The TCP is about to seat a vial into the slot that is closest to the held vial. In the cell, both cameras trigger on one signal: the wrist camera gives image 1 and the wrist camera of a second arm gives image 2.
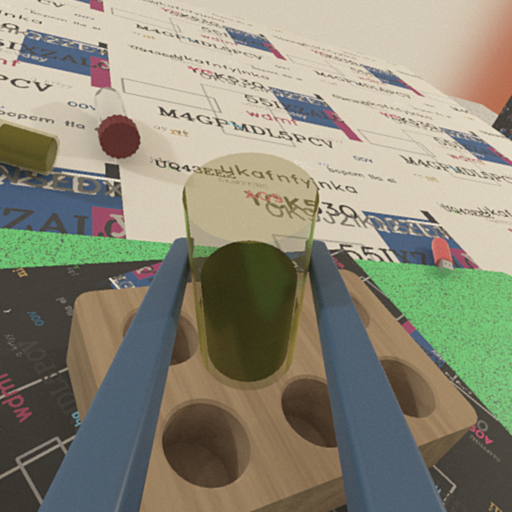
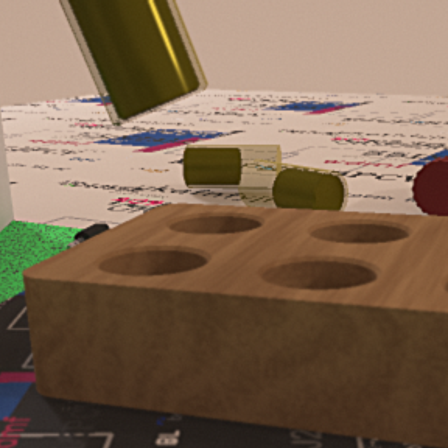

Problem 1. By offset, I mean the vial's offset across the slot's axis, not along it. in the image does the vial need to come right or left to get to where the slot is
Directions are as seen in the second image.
left
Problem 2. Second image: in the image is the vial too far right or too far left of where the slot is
too far right
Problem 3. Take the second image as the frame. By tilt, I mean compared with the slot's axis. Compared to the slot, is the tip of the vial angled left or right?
Right.
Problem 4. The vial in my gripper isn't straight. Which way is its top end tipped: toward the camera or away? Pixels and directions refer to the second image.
Away from the camera.
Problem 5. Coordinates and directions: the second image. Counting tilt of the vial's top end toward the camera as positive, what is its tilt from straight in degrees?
-6°
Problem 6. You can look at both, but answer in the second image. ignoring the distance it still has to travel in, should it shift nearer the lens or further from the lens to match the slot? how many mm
nearer the lens, 2.7 mm
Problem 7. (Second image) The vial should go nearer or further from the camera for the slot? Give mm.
Nearer, 2.7 mm.
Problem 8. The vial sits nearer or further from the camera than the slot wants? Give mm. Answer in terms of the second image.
Further, 2.7 mm.
